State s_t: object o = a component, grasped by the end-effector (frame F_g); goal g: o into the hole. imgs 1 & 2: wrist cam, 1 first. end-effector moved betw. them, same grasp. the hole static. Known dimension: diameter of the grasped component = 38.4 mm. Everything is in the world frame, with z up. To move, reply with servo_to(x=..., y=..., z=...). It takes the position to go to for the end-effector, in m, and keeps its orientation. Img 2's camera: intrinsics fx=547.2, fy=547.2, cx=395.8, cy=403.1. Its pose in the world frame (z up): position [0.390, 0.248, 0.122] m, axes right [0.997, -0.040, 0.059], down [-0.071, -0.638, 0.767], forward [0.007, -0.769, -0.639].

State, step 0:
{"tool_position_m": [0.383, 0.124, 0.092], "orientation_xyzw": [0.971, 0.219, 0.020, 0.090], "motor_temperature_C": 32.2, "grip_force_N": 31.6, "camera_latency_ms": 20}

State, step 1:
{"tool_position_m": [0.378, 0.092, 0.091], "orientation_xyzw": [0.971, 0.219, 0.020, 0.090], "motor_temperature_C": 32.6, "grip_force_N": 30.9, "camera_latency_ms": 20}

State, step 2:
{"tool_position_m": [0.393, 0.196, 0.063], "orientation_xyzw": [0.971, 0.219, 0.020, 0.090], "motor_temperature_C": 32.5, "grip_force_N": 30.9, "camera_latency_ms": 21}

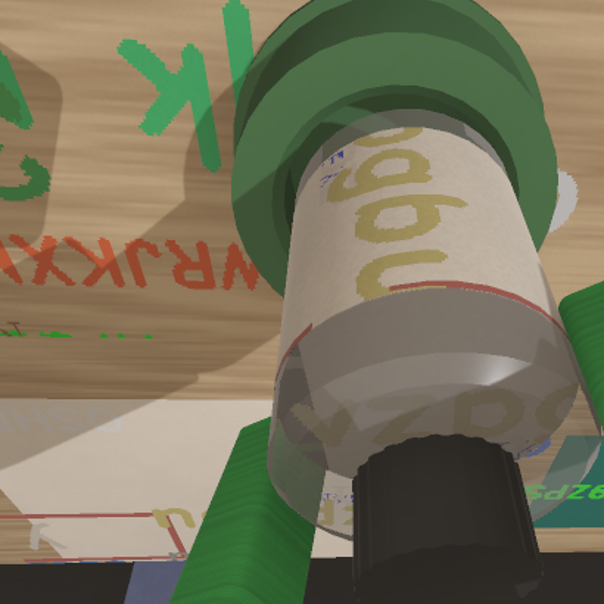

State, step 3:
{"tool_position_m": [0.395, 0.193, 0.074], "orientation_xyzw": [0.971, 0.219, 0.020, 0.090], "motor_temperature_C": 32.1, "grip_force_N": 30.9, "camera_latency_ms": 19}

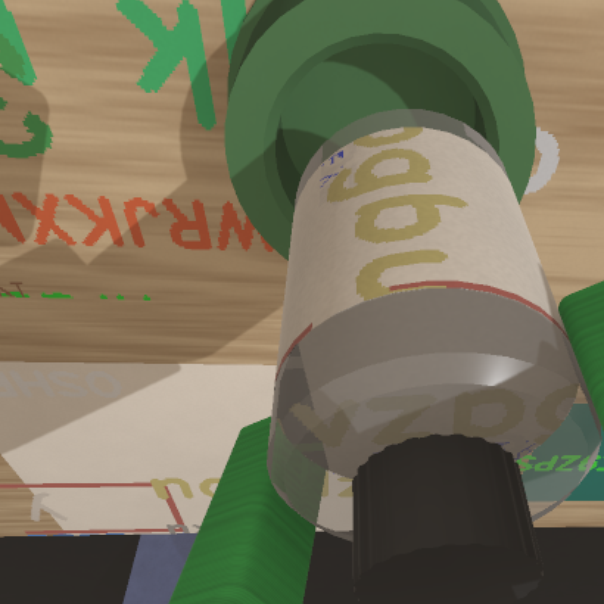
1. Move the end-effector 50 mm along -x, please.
servo_to(x=0.345, y=0.193, z=0.074)

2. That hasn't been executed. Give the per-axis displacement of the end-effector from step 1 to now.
[0.017, 0.101, -0.017]

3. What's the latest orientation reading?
[0.971, 0.219, 0.020, 0.090]

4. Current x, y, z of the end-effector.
[0.395, 0.193, 0.074]
